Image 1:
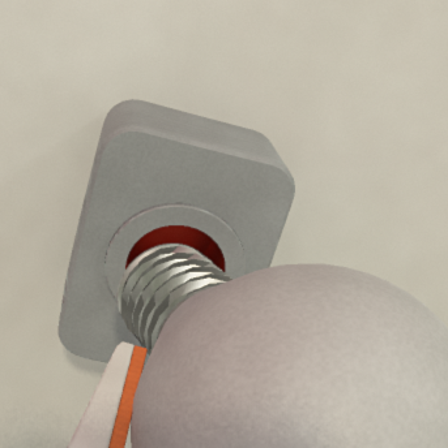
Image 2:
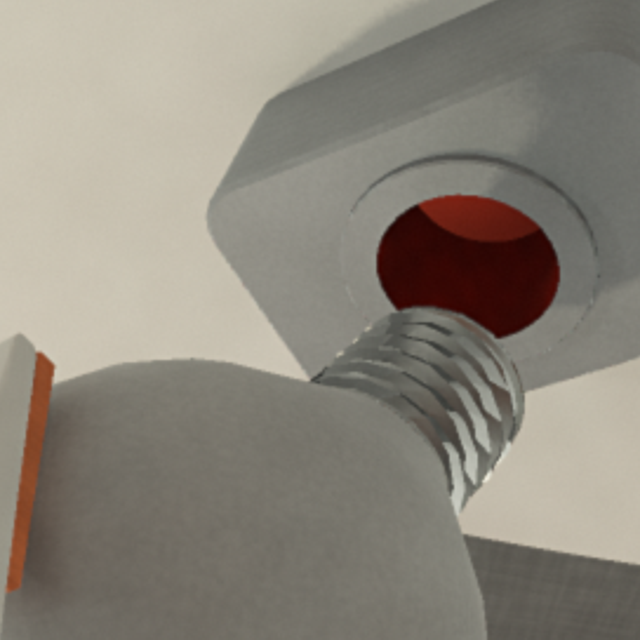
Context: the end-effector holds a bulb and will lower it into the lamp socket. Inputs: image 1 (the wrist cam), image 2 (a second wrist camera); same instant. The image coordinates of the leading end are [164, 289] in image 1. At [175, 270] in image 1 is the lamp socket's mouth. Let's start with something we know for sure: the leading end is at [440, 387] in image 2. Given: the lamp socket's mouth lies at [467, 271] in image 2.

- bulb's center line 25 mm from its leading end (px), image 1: [212, 339]
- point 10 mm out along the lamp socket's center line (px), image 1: [178, 288]
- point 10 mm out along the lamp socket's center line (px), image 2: [457, 314]
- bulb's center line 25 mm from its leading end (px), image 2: [353, 479]
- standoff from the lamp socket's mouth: 18.5 mm
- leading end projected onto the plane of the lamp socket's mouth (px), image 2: [460, 303]
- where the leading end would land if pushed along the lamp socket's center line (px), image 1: [161, 254]

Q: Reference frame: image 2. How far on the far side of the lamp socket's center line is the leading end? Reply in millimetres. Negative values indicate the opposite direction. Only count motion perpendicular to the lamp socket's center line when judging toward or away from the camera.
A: 6.1

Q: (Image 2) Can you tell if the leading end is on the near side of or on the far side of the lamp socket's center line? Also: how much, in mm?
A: 6.1 mm to the far side

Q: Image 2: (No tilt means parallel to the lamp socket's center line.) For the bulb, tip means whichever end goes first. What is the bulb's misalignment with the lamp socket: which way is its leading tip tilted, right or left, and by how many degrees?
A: Right, 17 degrees

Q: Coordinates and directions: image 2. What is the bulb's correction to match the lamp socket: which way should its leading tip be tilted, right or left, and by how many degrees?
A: Left, 17 degrees

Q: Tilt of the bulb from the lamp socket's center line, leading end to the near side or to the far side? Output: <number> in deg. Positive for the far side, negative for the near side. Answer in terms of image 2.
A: 10

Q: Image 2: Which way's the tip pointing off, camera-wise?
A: Away from the camera.
